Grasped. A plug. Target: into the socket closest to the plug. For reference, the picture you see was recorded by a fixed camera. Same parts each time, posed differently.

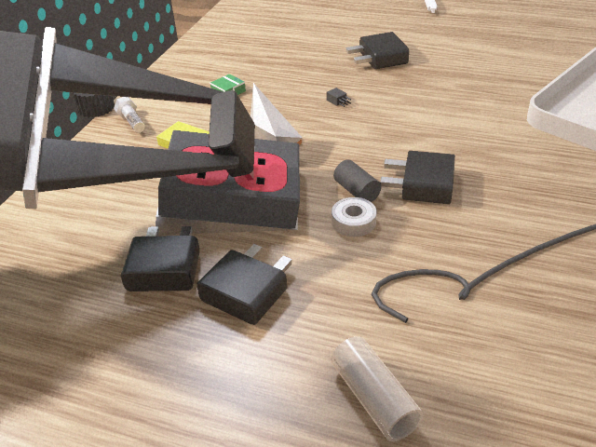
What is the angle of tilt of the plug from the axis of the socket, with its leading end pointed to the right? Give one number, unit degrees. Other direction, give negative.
+24

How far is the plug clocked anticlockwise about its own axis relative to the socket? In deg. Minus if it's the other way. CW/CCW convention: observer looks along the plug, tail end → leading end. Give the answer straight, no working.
-2

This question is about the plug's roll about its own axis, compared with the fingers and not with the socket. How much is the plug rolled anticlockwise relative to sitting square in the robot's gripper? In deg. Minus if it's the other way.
-5

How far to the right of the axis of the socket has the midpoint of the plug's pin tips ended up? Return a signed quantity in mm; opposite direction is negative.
-7

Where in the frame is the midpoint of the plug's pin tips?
[251, 162]

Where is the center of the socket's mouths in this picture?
[261, 171]

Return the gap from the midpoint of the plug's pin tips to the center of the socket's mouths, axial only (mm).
6

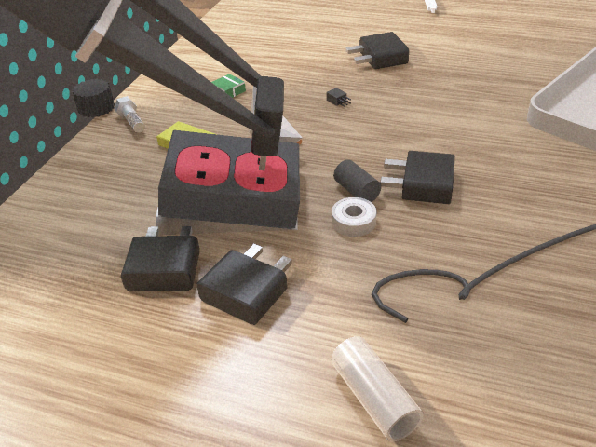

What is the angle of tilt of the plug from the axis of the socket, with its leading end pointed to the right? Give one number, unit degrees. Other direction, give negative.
0

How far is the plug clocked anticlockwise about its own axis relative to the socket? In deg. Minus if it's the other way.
0

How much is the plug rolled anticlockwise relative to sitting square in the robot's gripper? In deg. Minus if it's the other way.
0

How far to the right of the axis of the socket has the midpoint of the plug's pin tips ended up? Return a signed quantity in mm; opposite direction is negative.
0

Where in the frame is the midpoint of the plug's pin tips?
[262, 158]

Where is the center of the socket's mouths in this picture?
[261, 171]

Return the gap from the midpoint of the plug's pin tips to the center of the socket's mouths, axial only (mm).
10

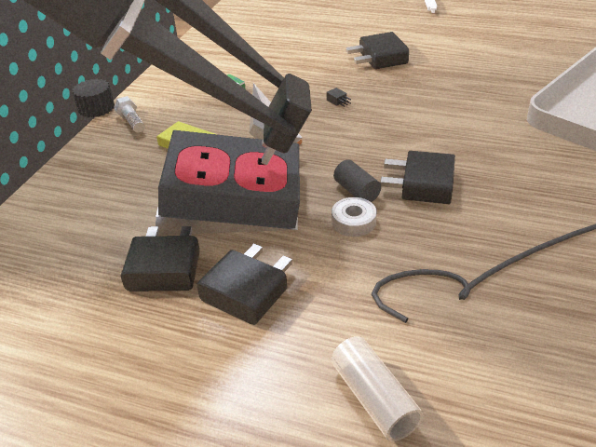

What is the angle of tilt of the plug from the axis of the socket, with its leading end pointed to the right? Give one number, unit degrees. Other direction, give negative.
-20

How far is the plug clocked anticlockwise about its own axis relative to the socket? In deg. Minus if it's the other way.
0

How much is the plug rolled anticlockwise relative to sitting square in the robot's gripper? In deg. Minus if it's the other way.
-1

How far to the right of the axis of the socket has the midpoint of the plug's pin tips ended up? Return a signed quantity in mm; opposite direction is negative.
+1

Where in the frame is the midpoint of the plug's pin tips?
[264, 153]

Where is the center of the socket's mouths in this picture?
[261, 171]

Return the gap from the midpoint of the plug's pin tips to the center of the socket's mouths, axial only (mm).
17

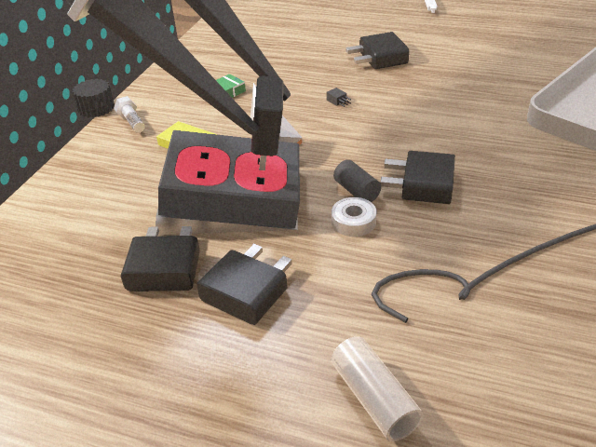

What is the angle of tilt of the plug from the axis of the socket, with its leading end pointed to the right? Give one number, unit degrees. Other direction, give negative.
+1

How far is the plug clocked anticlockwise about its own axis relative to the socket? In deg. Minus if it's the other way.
0

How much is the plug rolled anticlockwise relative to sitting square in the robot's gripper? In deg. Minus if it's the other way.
+23

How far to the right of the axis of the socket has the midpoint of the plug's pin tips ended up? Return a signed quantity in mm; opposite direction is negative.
0

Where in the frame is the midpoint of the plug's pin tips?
[262, 158]

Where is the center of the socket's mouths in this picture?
[261, 171]

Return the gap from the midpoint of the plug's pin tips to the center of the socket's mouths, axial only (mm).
10

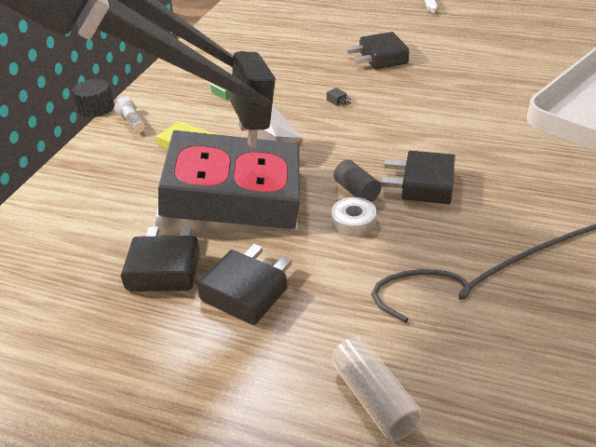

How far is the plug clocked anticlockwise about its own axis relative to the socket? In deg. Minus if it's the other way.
+17

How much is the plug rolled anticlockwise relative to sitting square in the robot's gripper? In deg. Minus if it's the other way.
+1

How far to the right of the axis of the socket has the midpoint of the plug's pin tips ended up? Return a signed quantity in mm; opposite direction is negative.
-11

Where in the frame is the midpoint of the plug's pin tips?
[247, 136]

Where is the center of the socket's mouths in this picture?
[261, 171]

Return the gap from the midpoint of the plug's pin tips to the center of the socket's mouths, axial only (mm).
26

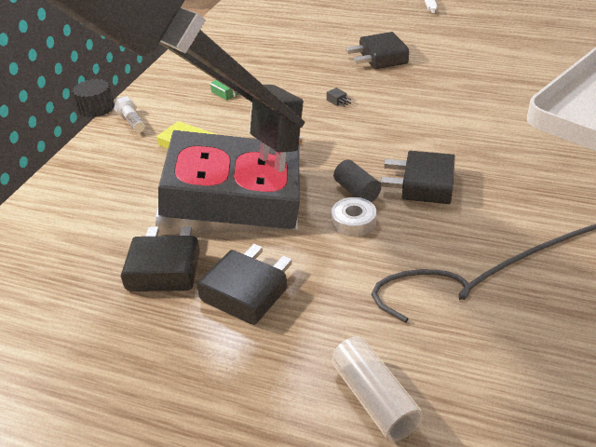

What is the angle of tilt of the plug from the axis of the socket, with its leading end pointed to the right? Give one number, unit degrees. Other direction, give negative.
+2

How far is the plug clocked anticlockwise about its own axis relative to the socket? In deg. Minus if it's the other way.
+28

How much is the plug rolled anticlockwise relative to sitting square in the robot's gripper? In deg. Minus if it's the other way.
-4

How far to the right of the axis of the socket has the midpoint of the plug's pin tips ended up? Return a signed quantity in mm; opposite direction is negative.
+6

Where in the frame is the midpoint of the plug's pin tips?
[271, 165]

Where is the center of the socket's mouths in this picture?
[261, 171]

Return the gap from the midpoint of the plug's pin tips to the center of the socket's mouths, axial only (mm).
5

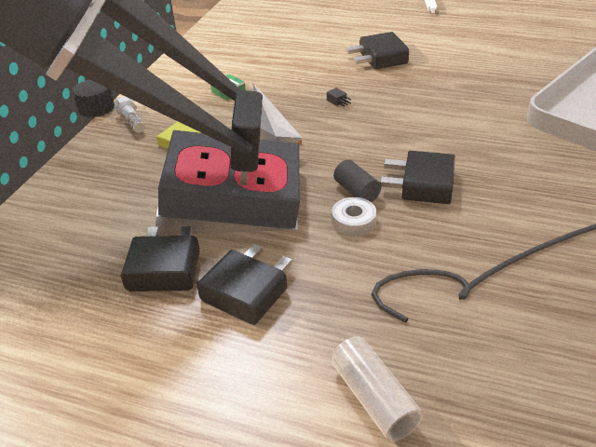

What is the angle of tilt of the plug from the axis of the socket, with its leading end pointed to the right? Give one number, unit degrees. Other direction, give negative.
+2

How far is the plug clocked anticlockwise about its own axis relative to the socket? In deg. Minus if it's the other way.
0

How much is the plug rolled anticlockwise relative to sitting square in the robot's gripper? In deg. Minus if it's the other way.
0

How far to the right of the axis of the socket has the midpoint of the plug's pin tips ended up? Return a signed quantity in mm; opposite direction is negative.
-11

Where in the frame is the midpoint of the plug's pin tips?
[244, 172]

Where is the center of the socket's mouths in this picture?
[261, 171]

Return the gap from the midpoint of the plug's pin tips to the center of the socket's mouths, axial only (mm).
3

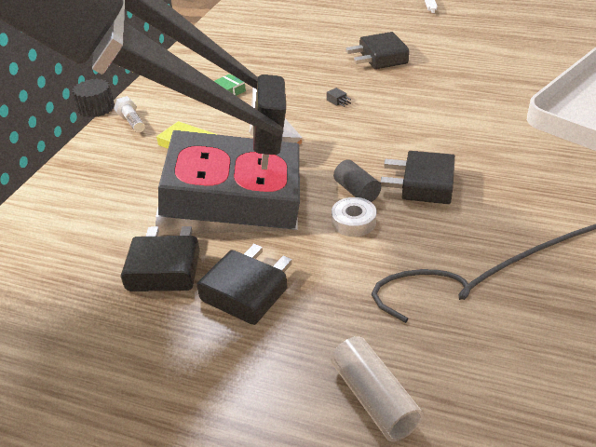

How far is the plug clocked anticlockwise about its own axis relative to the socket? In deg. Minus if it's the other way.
+2

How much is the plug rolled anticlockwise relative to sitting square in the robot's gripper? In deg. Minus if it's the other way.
-8

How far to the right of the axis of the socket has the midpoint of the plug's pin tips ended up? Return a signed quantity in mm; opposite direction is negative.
+1

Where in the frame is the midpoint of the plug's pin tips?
[263, 157]

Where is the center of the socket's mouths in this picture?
[261, 171]

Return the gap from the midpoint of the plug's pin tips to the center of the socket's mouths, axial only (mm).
13
